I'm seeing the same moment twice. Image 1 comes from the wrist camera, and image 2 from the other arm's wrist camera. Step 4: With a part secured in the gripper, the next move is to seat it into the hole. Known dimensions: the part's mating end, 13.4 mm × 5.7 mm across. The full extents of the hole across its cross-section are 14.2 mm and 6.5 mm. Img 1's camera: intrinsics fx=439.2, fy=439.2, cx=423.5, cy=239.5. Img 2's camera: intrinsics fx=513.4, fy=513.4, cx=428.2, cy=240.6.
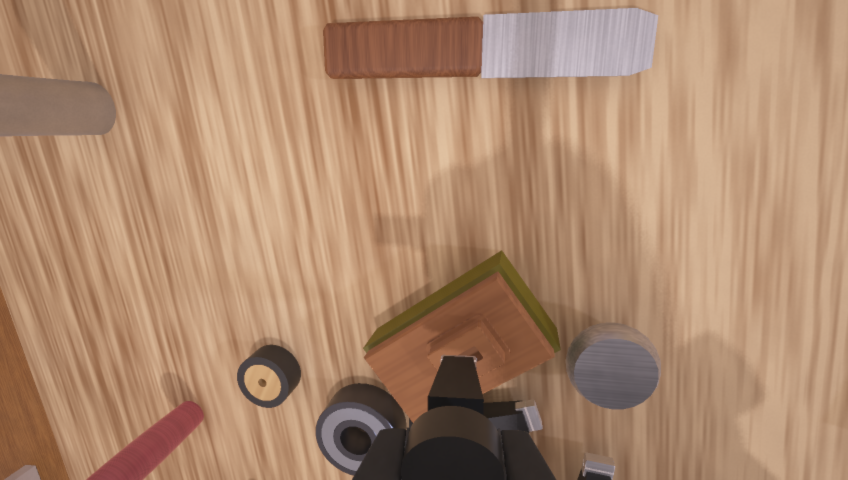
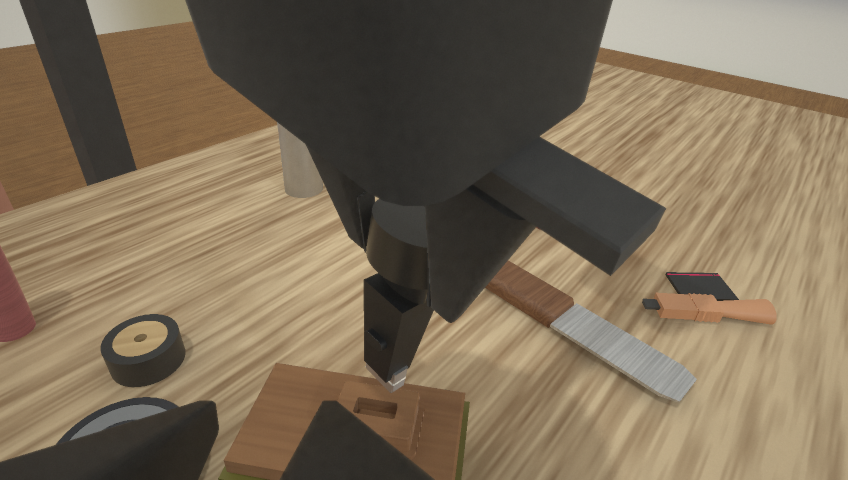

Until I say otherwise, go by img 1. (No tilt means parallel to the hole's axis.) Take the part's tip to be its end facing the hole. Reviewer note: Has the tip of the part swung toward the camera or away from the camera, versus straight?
The tip has swung 6° away from the camera.
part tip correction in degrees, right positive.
5
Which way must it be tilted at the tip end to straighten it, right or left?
right
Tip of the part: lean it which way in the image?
Right
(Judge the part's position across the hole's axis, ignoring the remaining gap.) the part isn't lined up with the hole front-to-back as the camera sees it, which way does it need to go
back, away from the camera
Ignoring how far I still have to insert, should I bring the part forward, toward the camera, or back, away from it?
I should bring it back.
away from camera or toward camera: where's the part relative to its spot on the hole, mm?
toward camera, 4.5 mm
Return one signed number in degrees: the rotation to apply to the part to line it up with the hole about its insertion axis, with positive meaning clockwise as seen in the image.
-36
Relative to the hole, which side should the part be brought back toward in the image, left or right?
Right
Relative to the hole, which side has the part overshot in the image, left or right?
Left
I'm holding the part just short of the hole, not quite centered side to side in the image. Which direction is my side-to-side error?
Leftward.
